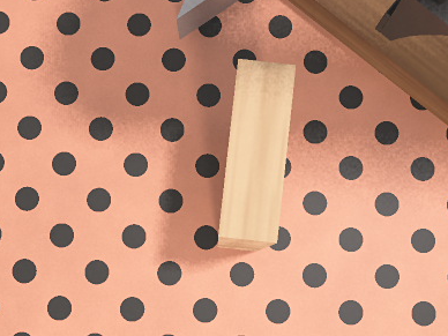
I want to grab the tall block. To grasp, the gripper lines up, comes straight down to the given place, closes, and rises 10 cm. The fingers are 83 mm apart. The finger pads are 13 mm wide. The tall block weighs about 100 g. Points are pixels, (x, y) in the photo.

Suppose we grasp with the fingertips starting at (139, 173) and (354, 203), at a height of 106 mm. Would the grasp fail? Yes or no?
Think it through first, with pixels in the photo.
Way in: clear.
The fingers overlap it by 20 mm from their tips.
Width at the pads: 21 mm
Once gripped, the pads press on it head-on.
Weight: about 100 g
Center of mass: (249, 174), 12 mm horizontally from the middle of where it's gripped
The pads can hold that.
Answer: No
